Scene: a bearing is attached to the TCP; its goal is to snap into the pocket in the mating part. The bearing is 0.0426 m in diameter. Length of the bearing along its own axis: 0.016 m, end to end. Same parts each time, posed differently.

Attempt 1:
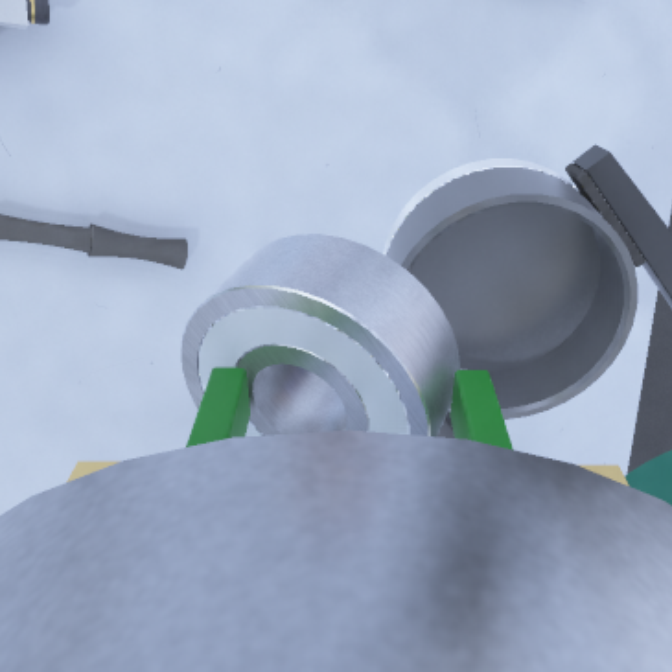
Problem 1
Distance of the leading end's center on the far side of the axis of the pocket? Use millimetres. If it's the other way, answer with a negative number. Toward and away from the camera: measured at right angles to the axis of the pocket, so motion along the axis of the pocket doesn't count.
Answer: -8.7

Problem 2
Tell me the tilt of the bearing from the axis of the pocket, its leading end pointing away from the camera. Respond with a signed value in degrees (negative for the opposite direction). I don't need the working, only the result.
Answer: -2.6

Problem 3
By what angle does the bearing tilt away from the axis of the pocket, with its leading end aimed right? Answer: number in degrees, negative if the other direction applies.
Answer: 23.5

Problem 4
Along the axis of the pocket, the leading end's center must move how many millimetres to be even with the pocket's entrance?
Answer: 14.1 mm

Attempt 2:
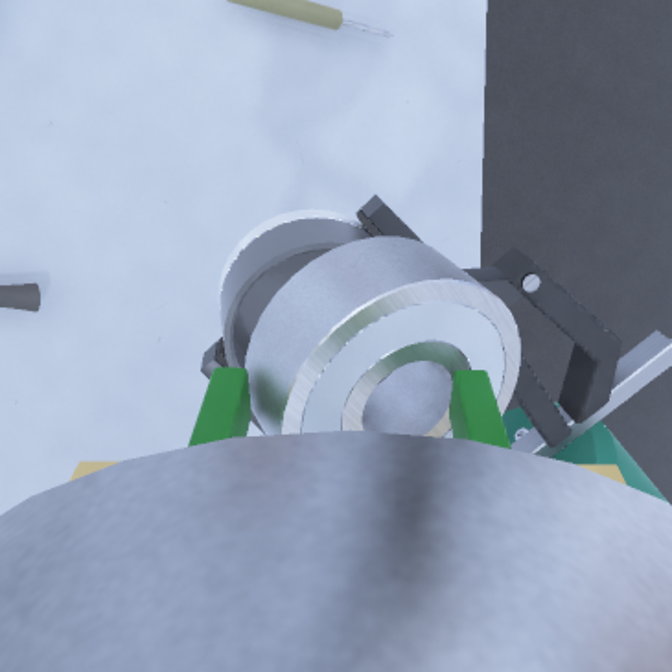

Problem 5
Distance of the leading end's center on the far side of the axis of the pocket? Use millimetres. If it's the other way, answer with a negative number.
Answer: -19.0

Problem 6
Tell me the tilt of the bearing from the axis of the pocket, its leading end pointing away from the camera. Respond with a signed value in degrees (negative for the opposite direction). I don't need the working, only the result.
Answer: -7.9

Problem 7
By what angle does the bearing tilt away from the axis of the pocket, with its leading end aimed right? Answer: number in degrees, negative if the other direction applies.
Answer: -11.1

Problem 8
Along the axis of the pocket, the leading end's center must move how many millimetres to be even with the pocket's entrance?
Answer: 43.0 mm

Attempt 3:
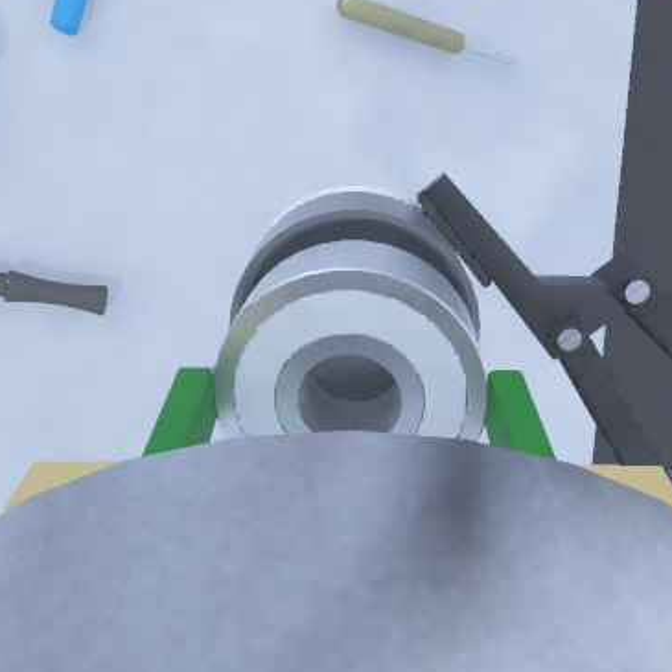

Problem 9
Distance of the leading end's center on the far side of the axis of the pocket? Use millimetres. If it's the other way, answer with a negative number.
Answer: -0.2

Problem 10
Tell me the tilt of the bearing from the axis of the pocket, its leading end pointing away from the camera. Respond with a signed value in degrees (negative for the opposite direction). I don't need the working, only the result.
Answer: 0.5

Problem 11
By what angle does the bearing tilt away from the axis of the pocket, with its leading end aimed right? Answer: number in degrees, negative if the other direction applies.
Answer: 3.3

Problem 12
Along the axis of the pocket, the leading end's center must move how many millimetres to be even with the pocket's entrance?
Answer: 11.8 mm

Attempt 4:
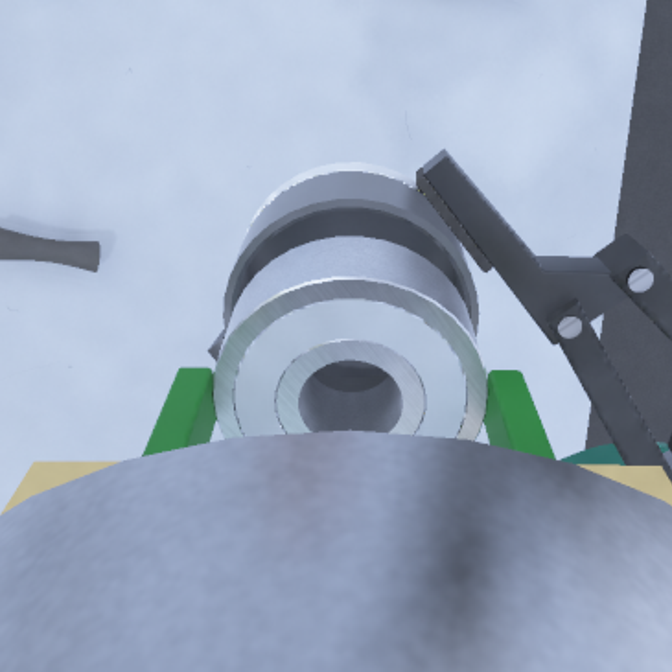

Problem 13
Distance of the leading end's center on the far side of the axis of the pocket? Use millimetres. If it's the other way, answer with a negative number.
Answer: 0.0

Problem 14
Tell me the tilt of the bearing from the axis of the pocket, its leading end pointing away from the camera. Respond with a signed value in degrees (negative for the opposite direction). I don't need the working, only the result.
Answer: 0.0

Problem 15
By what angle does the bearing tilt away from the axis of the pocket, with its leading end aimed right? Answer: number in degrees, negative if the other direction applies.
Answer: 0.0

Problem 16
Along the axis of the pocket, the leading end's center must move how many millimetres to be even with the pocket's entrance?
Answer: 10.7 mm

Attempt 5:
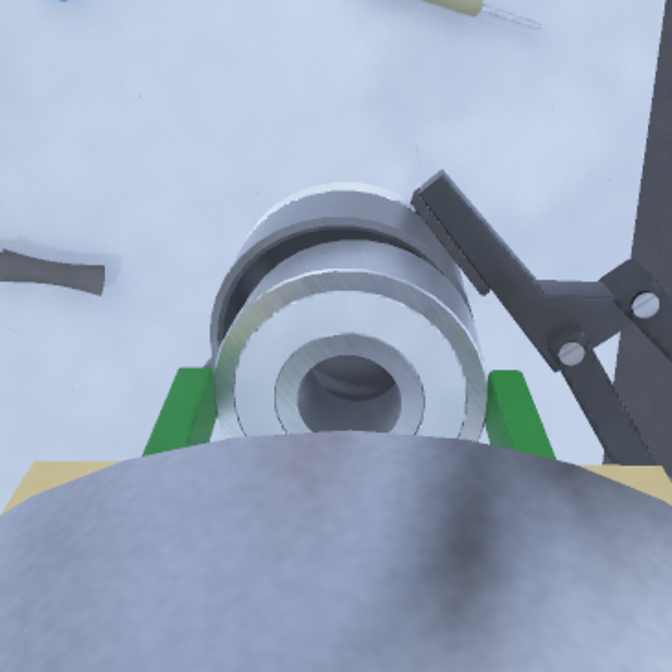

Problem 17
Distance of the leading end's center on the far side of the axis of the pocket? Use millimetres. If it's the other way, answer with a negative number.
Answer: 0.0

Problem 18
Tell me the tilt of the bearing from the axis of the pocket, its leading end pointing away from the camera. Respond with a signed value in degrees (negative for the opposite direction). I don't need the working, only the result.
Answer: 3.3

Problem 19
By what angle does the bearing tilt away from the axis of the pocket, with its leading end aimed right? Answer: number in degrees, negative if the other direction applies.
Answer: 2.6

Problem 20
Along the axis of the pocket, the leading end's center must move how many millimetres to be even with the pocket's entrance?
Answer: 4.3 mm

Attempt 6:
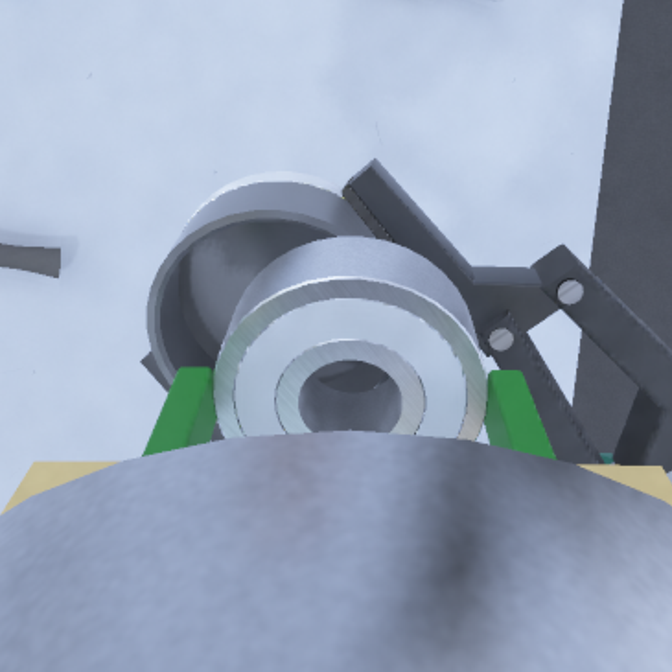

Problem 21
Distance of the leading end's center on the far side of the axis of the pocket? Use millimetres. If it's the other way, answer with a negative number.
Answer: -2.8

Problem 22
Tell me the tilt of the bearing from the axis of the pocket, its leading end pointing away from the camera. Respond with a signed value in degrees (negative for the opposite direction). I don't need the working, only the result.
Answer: 0.2

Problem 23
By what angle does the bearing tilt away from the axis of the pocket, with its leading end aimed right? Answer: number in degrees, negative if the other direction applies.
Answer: 0.7

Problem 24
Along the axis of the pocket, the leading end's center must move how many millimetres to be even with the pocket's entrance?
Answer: 8.0 mm

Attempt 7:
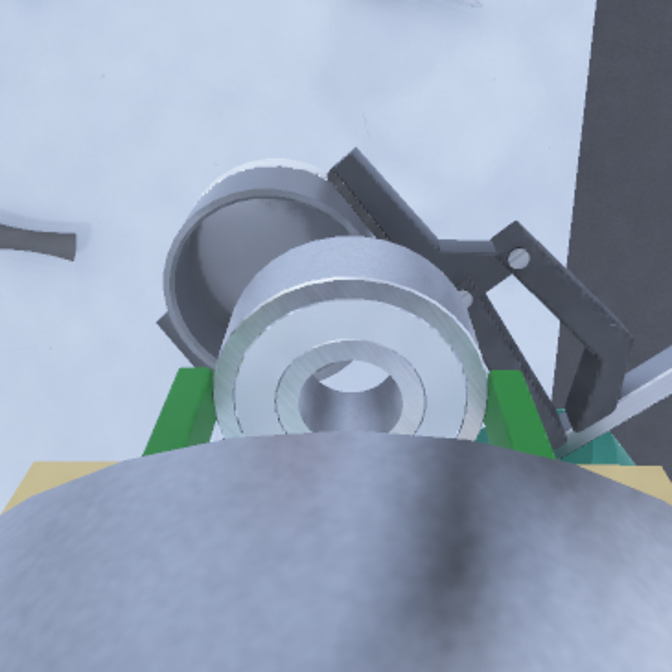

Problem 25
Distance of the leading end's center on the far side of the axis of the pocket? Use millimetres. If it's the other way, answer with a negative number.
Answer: -7.7

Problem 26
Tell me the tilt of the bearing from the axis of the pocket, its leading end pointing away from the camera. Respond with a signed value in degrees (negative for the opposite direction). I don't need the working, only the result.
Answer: 0.0

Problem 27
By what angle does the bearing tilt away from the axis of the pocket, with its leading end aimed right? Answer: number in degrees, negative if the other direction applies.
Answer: 0.0

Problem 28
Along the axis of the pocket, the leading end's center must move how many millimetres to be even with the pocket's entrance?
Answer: 33.5 mm

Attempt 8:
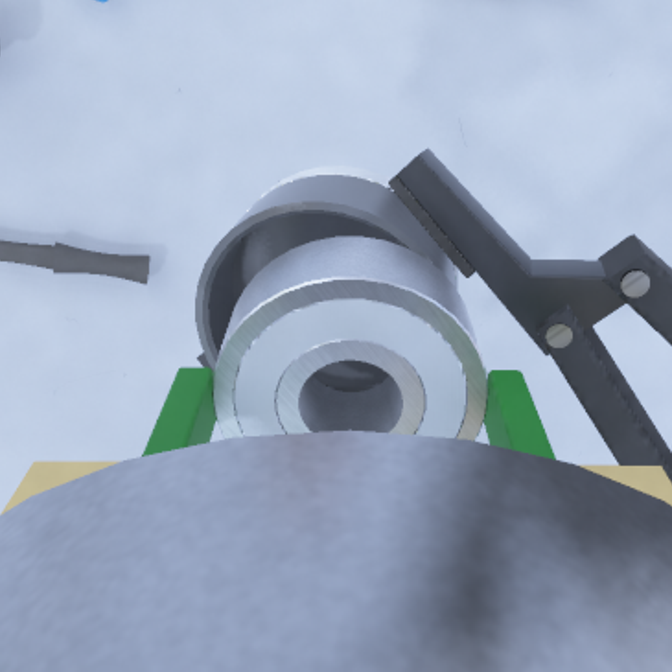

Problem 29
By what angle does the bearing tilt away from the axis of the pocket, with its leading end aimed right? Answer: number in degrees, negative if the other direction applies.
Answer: -8.2

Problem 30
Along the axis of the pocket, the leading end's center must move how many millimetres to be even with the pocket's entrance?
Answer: 5.6 mm
